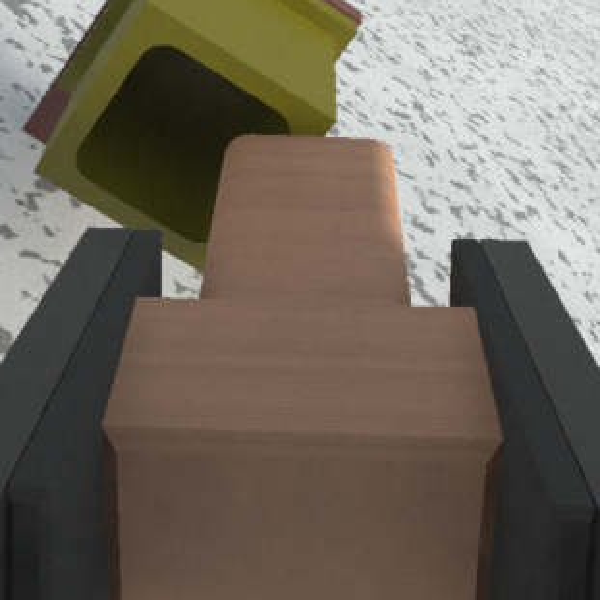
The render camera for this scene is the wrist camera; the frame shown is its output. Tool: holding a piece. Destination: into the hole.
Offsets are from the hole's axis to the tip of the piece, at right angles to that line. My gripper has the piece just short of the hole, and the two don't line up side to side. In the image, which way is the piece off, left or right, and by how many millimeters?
Right, 13 mm

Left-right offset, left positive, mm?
-13 mm

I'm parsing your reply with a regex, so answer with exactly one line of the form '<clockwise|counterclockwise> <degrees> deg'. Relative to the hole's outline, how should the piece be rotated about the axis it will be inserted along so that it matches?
clockwise 33 deg

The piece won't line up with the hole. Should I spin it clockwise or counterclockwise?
Spin it 33° clockwise.

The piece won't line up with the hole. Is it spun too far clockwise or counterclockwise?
It's spun 33° too far counterclockwise.

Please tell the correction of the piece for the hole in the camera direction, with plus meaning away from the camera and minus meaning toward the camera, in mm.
-4 mm
